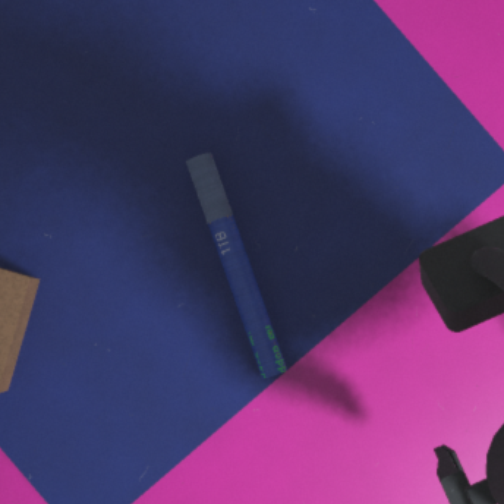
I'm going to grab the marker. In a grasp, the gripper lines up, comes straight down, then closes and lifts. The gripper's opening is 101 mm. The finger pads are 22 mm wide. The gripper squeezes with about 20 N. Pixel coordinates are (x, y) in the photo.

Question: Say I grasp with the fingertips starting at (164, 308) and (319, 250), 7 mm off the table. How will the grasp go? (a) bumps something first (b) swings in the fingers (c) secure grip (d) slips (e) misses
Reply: c
